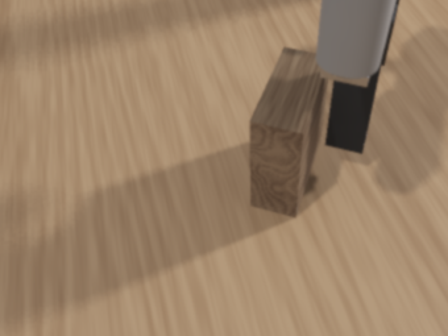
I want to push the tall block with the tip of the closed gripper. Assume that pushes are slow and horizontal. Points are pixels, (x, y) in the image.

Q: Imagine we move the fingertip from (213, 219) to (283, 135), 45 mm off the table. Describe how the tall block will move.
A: It slides along with almost no turn.
